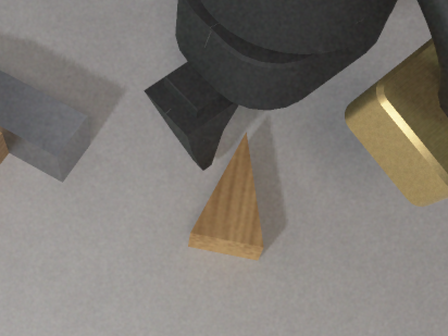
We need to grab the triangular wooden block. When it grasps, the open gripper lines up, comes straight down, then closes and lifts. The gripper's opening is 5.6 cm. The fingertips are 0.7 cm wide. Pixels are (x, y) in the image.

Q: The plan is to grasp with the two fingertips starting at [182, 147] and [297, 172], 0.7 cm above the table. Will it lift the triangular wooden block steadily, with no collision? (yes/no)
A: yes
